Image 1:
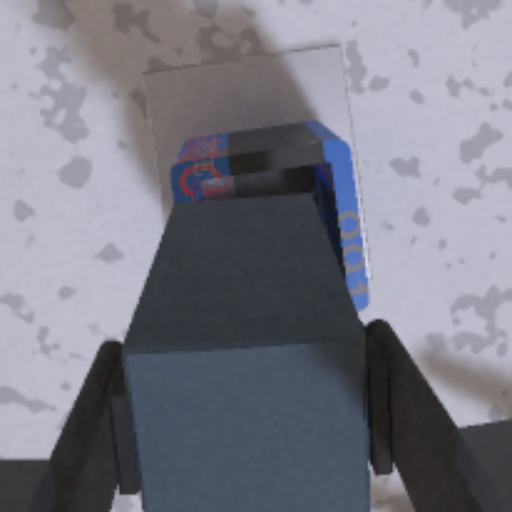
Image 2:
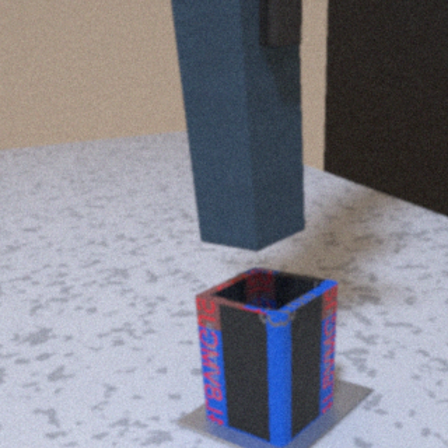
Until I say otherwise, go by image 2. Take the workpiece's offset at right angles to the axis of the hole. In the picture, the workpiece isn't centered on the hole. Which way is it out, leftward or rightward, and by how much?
Leftward, 4.4 mm

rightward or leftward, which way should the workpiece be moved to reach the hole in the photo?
rightward

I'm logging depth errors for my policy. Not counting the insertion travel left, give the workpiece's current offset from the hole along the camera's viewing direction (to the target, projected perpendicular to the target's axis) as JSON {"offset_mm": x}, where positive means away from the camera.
{"offset_mm": 3.5}

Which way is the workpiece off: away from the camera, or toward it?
away

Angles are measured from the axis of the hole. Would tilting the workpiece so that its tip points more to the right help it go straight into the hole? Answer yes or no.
no

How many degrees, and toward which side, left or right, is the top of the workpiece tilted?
2 degrees, left

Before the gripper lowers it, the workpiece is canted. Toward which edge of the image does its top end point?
Left
